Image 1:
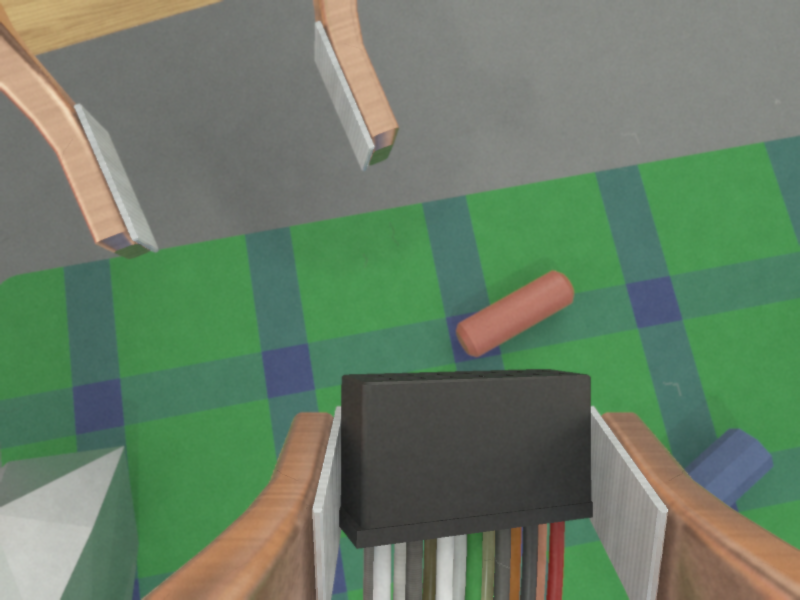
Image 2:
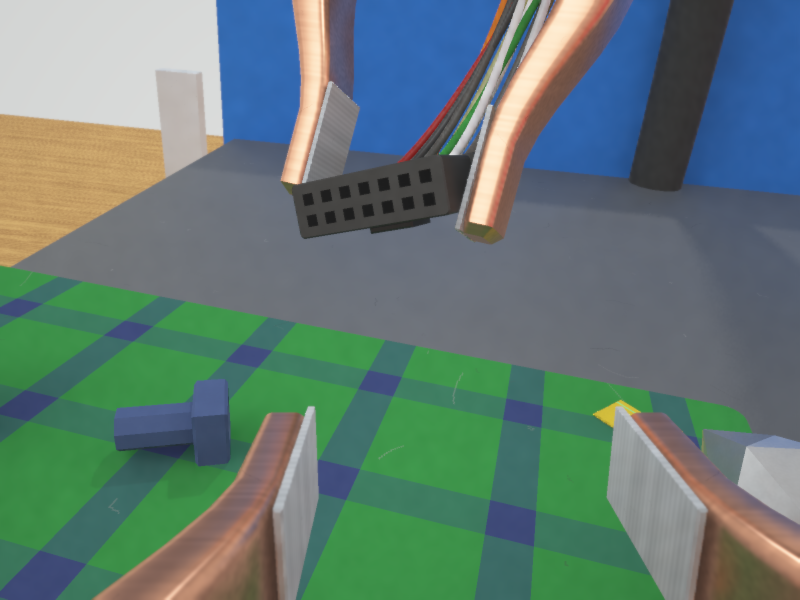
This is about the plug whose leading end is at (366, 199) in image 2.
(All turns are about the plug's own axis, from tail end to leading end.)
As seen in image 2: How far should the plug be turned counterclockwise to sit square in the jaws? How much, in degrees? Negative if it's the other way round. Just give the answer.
-20
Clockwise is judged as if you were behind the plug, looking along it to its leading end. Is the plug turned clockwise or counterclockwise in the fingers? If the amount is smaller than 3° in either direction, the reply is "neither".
clockwise
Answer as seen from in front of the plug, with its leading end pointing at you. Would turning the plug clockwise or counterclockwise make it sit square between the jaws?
clockwise
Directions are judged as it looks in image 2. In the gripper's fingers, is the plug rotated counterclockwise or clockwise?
counterclockwise
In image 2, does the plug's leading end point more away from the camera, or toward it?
toward
